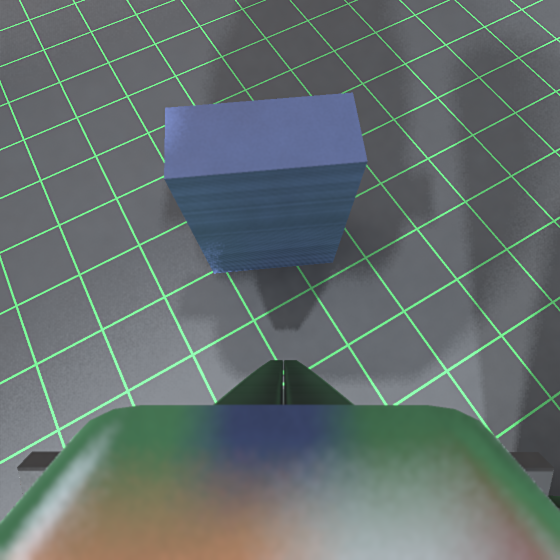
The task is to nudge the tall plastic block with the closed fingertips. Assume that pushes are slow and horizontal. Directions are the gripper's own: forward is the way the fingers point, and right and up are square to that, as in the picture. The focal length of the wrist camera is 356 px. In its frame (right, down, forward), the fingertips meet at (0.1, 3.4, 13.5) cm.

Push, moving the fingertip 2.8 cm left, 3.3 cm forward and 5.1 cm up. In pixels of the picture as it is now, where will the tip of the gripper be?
(218, 227)

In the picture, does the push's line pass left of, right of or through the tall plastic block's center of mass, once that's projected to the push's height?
Left of it

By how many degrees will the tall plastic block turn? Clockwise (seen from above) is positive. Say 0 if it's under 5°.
33

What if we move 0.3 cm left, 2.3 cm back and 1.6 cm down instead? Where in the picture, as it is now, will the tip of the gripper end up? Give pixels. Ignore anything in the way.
(275, 446)

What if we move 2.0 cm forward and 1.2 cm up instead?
(283, 320)

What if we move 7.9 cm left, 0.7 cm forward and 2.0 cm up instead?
(79, 312)

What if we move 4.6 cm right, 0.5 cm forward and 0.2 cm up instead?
(400, 358)
